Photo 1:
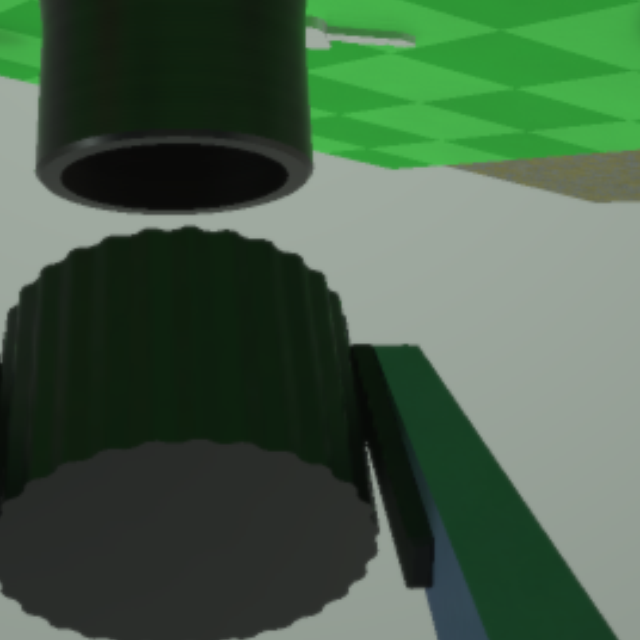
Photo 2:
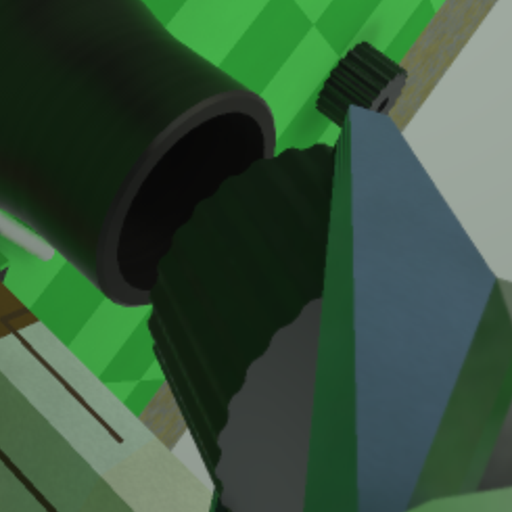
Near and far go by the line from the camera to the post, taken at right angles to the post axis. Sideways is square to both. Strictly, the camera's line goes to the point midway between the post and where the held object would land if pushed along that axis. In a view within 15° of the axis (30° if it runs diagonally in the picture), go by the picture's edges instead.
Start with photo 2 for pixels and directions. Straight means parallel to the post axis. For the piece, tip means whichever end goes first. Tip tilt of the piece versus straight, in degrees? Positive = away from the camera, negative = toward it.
+22°
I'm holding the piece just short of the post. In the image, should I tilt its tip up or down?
Down
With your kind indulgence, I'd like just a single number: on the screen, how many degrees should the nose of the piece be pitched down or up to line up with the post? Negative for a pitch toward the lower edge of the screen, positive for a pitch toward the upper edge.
-12°
